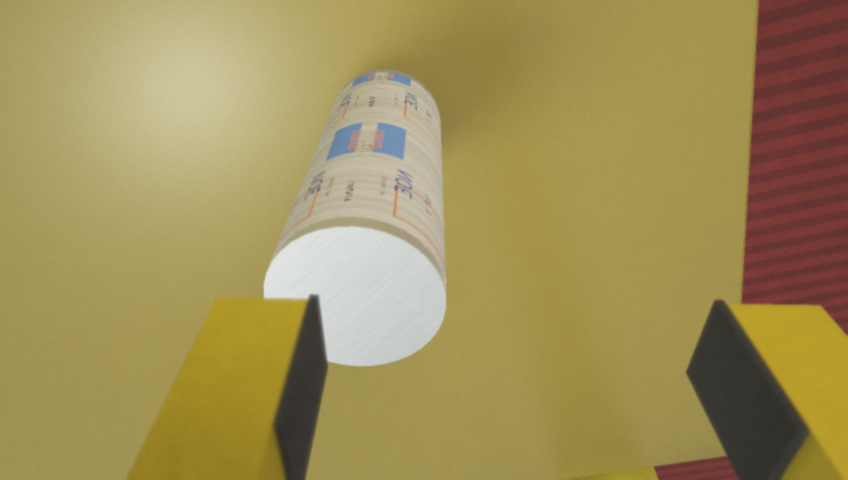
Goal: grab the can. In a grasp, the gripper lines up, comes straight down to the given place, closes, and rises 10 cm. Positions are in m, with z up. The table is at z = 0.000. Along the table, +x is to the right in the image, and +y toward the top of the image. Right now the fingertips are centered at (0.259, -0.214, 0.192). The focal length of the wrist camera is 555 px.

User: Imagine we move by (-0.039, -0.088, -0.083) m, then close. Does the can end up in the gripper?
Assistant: No.
